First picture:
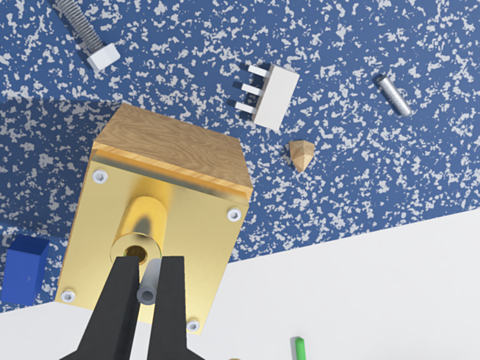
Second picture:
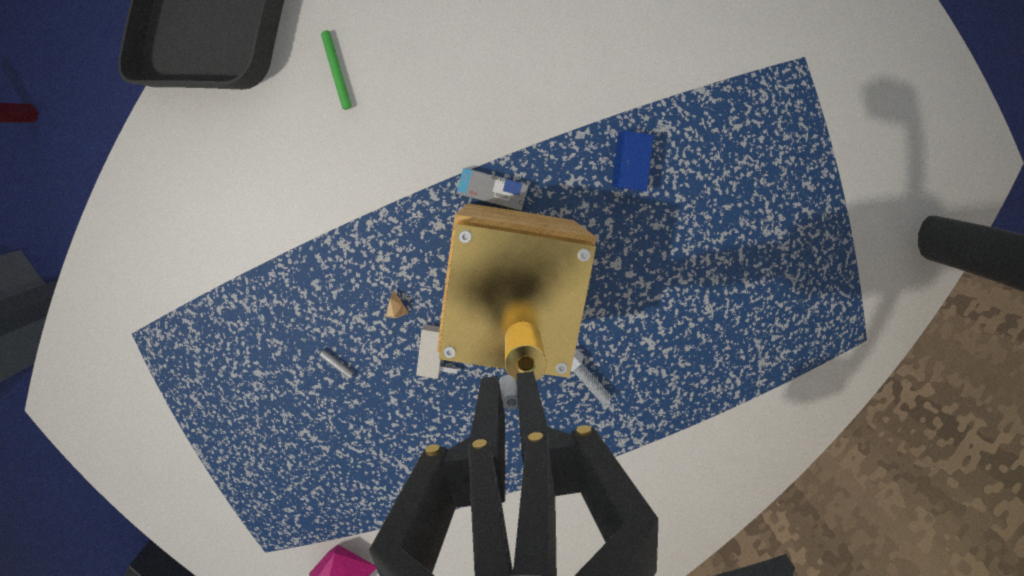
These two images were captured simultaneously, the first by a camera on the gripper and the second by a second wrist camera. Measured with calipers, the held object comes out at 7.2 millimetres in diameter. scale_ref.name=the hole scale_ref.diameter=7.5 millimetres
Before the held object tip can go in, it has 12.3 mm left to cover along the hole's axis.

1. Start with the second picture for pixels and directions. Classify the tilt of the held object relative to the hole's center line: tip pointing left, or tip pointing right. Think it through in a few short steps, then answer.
Tip at (507, 382)
10 mm back along its center line: (509, 392)
If it were straight, that would be at (507, 392)
The difference has a component of 2.0 px right
At about 2.37 px/mm, that's 2.0 / 2.37 = 0.8 mm
Its tail end leans asin(0.8 / 10) = 5° that way, so its tip points left
So: left
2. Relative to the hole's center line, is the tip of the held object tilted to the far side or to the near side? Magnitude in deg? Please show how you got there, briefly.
Tip at (507, 382)
10 mm back along its center line: (509, 392)
If it were straight, that would be at (507, 392)
The difference has a component of 0.7 px to the far side
At about 2.12 px/mm, that's 0.7 / 2.12 = 0.3 mm
Its tail end leans asin(0.3 / 10) = 2° that way, so its tip points to the near side
So: near side, 2°
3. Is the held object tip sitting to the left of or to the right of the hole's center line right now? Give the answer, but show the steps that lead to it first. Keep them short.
Tip at (507, 382), hole at (525, 364)
Gap along the axis ≈ 12.3 mm
Pushed straight in, it lands at (507, 371)
Its miss has a component of 19.4 px left
Scale that way ≈ 2.16 px/mm
Offset = 19.4 / 2.16 = 9.0 mm
So: left
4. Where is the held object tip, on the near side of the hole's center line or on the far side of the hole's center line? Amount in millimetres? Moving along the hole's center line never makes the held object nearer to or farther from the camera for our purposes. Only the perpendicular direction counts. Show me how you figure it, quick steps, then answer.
The second picture: tip at (507, 382), hole at (525, 364)
The first picture: tip at (157, 267), hole at (135, 255)
Let g be the gap along the axis, d the offset away from the second picture's camera, and s the offset to the right in the second picture
s ≈ -9.0 mm
In the second picture it looks 6.9 mm out along the axis: 0.38 g + 0.92 d + 0.05 s = 6.9
In the first picture it looks 2.4 mm out along the axis: 0.5 g - 0.85 d + 0.15 s = 2.4
Solving: g = 12.4 mm, d = 2.9 mm
So: far side, 2.9 mm
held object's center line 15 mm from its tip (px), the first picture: (149, 289)
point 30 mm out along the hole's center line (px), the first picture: (124, 301)
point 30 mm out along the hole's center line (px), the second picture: (529, 392)
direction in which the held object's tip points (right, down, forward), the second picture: [-0.10, -0.26, 0.96]
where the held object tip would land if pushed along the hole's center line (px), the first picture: (159, 250)
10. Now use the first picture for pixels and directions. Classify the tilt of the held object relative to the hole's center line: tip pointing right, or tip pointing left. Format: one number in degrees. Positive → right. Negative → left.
5
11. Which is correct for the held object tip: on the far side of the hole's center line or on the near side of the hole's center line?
near side
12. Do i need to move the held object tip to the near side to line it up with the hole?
no
